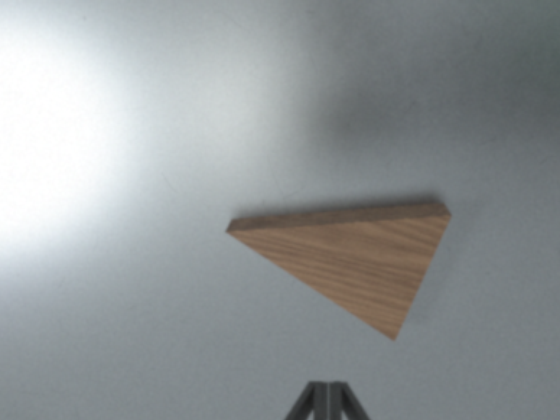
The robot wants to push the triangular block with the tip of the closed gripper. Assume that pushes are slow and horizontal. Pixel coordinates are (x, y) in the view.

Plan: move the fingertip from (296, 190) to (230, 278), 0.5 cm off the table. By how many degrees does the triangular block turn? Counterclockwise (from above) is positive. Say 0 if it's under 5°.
28
